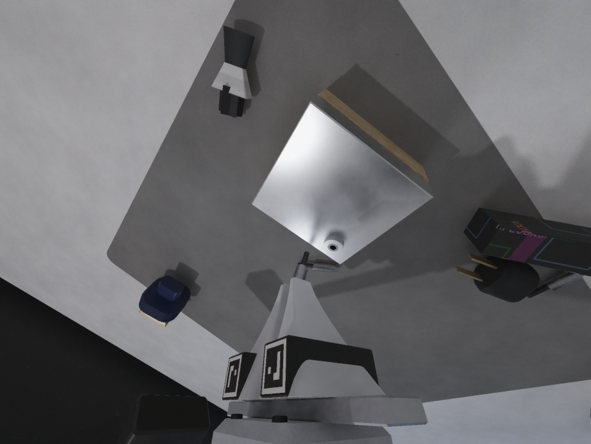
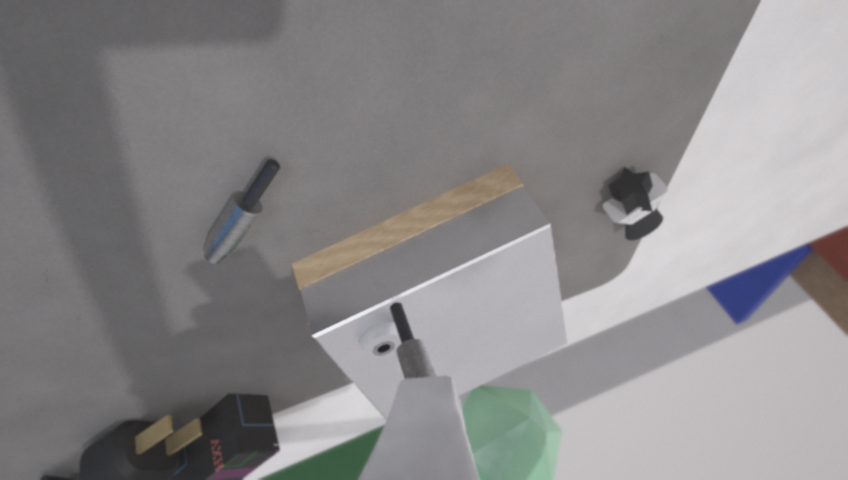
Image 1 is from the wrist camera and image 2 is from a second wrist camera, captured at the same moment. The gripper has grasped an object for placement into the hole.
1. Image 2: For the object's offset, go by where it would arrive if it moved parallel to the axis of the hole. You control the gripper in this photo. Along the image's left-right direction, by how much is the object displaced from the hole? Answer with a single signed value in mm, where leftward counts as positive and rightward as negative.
-7 mm
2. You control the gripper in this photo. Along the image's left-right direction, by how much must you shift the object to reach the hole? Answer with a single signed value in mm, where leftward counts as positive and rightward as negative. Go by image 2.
+7 mm
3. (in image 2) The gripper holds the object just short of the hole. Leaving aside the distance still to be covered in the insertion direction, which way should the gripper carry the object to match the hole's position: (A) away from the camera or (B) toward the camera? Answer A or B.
A
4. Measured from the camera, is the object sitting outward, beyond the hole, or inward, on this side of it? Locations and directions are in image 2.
Inward
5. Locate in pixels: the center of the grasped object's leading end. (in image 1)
[307, 252]
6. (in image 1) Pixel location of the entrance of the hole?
[332, 247]
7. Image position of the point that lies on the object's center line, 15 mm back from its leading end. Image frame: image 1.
[301, 269]
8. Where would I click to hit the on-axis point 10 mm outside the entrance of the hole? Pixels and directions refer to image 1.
[330, 258]
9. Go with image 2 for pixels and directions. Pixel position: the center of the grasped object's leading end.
[395, 305]
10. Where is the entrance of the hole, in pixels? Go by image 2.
[383, 348]
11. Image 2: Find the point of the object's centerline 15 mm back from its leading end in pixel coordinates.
[411, 351]
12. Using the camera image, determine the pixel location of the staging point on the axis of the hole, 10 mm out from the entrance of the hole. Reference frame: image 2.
[393, 377]
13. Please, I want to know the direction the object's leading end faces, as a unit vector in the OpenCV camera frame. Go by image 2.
[-0.31, -0.68, 0.66]
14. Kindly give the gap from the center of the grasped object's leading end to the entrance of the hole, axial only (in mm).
0 mm
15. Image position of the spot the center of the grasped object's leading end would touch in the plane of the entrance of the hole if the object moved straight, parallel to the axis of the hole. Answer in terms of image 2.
[395, 304]
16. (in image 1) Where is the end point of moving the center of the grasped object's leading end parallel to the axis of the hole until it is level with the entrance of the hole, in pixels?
[307, 252]
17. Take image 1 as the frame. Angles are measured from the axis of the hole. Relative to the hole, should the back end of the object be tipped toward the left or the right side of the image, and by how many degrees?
Toward the left side, 2 degrees
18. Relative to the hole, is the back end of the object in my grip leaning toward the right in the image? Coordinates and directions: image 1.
Yes
